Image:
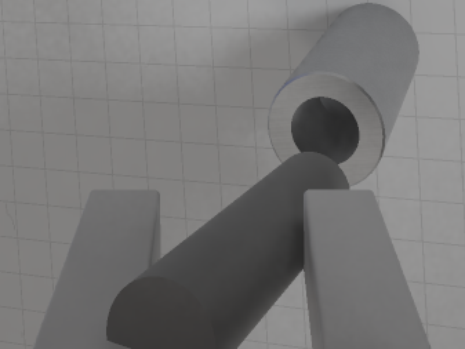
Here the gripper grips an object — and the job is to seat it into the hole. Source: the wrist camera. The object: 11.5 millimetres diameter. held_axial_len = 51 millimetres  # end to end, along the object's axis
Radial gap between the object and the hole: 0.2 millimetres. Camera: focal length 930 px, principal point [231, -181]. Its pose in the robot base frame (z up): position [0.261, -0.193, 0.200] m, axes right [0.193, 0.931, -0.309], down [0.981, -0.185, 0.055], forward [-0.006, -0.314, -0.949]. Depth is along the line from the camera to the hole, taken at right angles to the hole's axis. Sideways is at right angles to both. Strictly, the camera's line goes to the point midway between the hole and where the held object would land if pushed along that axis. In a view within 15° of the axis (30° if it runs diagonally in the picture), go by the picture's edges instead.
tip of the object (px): [312, 192]
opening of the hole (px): [324, 131]
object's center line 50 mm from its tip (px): [163, 336]
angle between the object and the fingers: 28°
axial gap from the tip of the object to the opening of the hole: 22.7 mm

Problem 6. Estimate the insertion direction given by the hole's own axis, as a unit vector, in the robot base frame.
[0.00, 0.00, -1.00]

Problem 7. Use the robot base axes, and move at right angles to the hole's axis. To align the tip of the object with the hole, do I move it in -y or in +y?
-y

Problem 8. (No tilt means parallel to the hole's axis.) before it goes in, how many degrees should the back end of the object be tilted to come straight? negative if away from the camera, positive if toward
-6°

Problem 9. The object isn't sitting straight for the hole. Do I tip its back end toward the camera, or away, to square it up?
Away

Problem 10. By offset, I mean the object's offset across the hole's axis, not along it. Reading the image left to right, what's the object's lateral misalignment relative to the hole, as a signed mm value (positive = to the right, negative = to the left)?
+2.8 mm

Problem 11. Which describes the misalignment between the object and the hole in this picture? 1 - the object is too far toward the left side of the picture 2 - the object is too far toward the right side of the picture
2

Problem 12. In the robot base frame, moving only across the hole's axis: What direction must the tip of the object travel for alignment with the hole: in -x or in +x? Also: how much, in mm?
-x, 0.7 mm

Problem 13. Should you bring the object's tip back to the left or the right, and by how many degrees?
The left, 7°

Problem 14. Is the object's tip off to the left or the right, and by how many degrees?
The right, 7°
